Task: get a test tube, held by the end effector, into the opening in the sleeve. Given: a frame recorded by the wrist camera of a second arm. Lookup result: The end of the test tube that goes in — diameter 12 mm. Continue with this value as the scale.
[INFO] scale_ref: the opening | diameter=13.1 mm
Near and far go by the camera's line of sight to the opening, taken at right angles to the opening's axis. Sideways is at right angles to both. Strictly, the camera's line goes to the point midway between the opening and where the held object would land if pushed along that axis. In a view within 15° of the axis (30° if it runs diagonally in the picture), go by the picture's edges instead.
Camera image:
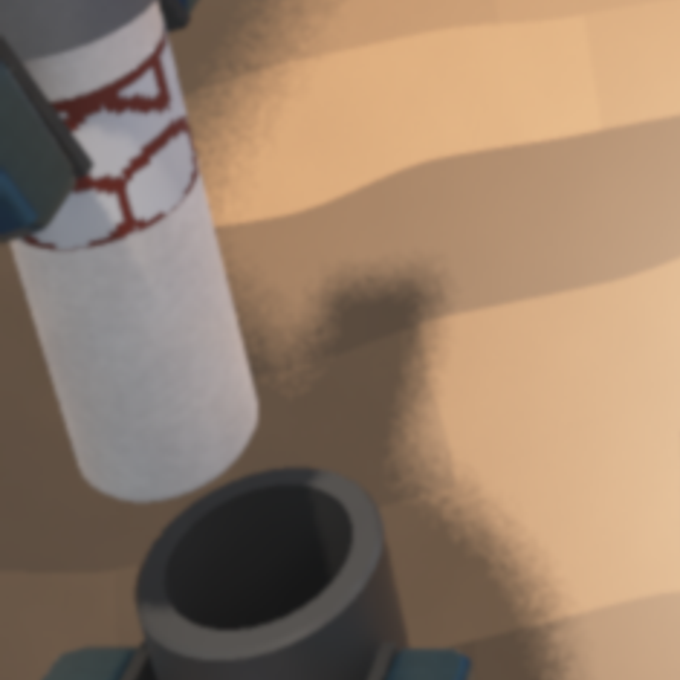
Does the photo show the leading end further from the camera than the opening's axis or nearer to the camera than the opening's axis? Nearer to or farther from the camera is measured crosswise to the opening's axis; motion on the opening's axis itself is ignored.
Further
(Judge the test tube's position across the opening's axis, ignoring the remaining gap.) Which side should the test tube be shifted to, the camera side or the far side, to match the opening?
The camera side, 3.4 mm.
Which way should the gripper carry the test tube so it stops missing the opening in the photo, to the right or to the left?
It should carry it to the right.
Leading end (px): (172, 441)
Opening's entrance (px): (259, 554)
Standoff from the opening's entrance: 10.0 mm
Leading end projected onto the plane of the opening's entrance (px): (199, 541)
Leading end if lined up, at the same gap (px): (233, 454)
